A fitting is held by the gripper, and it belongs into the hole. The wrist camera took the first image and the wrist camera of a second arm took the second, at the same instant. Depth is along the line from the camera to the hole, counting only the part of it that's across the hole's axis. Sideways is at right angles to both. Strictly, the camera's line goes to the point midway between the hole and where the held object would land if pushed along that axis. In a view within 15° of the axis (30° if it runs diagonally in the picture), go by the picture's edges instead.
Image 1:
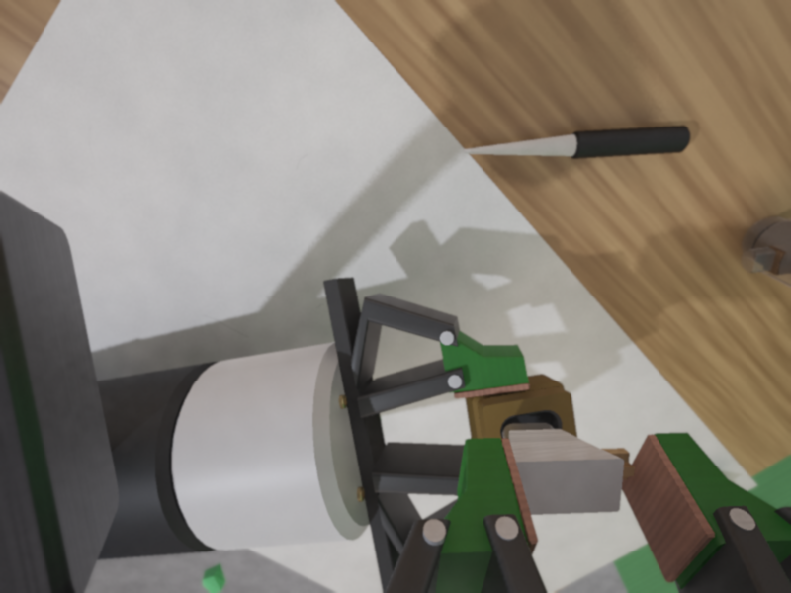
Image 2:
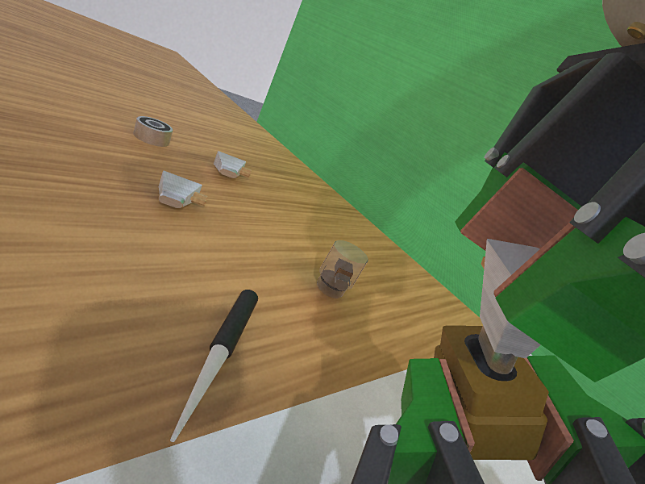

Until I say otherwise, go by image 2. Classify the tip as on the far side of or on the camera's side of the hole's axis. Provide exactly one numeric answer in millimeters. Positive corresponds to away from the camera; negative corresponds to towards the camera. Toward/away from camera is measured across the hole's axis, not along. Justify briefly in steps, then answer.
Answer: Image 2: tip at (493, 354), hole at (489, 355)
Image 1: tip at (527, 432), hole at (531, 428)
Let g be the gap along the axis, d the offset away from image 2's camera, and s the offset to the right in image 2
s ≈ 1.1 mm
In image 2 it looks 0.7 mm out along the axis: 0.81 g + 0.59 d = 0.7
In image 1 it looks -0.2 mm out along the axis: 0.45 g + 0.83 d + 0.34 s = -0.2
Solving: g = 2.3 mm, d = -1.9 mm
So: -1.9
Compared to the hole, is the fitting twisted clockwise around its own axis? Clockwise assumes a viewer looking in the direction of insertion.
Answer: yes
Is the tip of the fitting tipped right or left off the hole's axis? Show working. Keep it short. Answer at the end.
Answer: Tip at (493, 354)
10 mm back along its center line: (505, 326)
If it were straight, that would be at (499, 325)
The difference has a component of 5.7 px right
At about 4.02 px/mm, that's 5.7 / 4.02 = 1.4 mm
Its tail end leans asin(1.4 / 10) = 8° that way, so its tip points left
So: left
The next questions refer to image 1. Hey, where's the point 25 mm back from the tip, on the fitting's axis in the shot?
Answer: (558, 476)
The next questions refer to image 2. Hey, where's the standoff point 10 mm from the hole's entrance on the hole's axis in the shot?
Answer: (494, 327)
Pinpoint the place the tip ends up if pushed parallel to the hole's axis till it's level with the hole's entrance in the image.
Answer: (492, 360)
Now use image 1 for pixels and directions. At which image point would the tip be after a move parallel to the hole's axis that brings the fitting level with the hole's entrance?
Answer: (524, 429)
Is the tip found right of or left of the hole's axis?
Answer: left
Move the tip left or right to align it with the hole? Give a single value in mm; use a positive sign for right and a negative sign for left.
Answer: 2.2
